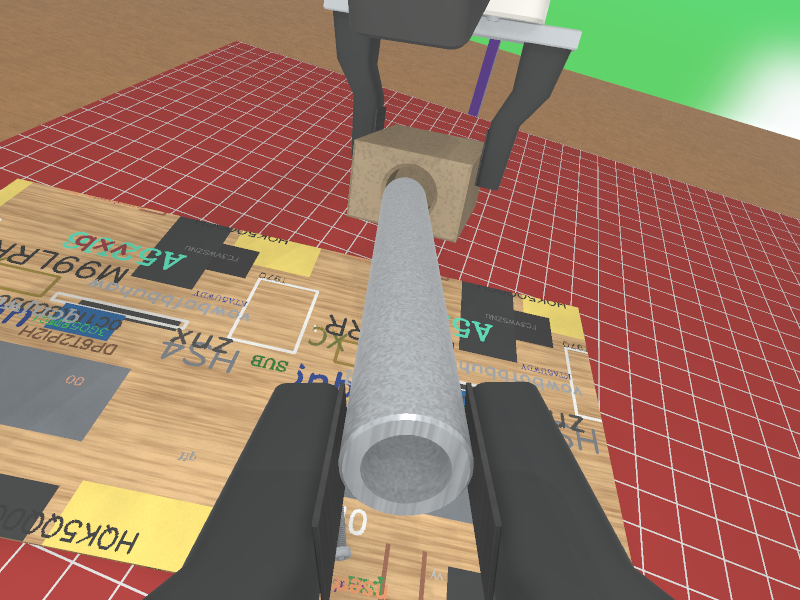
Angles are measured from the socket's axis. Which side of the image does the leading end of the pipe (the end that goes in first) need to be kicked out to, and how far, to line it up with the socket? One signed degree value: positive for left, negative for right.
-16°

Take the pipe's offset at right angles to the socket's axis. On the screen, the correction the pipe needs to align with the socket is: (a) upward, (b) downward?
(a) upward

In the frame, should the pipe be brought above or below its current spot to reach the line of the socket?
Above
